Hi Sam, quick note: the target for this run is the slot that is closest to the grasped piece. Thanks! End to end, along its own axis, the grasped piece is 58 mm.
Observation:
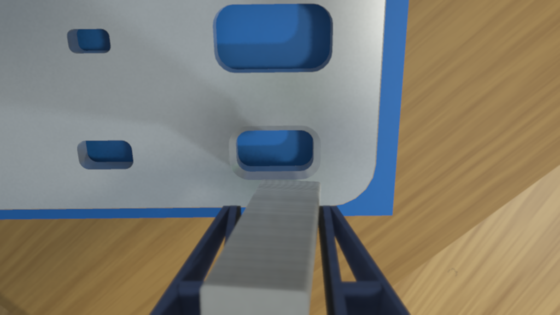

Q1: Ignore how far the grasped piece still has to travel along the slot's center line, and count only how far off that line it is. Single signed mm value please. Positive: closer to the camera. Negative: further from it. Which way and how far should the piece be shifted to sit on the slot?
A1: 7.3

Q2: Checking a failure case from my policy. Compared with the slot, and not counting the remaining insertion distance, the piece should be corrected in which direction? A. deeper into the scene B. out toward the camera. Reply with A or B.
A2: B

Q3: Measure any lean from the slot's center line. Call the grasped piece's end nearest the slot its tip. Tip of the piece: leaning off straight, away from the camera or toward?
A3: Away

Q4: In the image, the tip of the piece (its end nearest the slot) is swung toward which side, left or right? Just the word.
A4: right

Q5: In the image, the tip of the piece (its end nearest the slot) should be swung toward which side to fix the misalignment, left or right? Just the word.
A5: left

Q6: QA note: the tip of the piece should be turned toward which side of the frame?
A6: Left

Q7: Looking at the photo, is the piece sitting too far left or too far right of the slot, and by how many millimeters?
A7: Too far right, 4.2 mm

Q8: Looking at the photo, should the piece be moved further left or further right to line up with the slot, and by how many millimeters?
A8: Further left, 4.2 mm
